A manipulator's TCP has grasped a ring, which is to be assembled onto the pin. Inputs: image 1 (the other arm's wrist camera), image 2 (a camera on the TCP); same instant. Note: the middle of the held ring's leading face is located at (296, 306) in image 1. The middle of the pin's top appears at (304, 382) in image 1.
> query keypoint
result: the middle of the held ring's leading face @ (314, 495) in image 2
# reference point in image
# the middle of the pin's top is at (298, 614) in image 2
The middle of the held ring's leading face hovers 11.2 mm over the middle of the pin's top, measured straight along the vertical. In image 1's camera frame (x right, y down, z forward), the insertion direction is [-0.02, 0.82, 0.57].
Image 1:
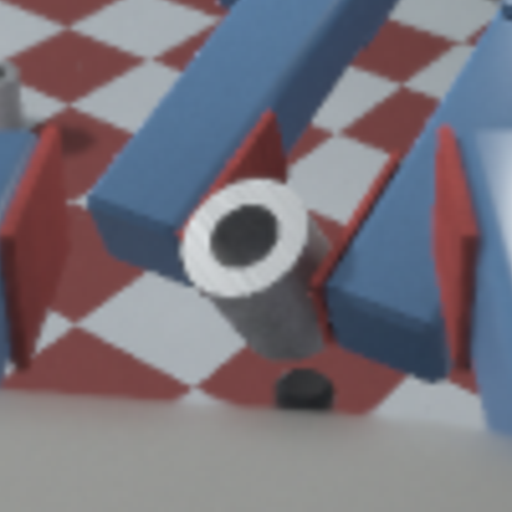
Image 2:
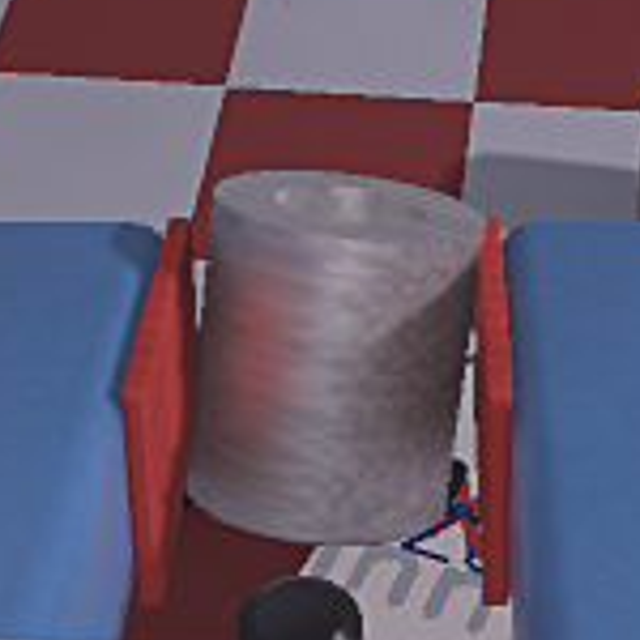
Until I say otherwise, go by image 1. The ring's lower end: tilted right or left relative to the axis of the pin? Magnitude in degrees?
Right, 20°
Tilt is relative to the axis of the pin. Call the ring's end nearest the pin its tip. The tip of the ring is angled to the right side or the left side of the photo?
It is angled to the right side.
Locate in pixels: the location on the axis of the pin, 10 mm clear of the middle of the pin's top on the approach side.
(306, 319)
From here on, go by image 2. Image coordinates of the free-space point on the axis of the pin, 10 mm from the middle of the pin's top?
(290, 507)
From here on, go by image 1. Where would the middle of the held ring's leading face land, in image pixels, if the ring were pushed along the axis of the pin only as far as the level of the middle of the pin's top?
(294, 377)
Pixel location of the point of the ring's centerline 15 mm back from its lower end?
(249, 243)
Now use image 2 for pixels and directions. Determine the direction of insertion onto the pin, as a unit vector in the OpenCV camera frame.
[0.00, 0.69, 0.72]
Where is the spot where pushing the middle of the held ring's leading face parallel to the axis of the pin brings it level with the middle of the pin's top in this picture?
(322, 616)
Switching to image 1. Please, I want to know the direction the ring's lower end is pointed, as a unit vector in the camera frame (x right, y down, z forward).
[0.33, 0.52, 0.79]
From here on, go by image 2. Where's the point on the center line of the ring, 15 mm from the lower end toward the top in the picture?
(347, 234)
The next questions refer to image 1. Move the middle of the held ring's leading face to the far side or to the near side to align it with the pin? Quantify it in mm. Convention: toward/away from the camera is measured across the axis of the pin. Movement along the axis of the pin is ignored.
Near side, 0.8 mm
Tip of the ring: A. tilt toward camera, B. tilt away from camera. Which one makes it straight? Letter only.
A
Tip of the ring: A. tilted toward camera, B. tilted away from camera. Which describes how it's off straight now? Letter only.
B
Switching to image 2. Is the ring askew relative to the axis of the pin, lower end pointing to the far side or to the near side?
Near side
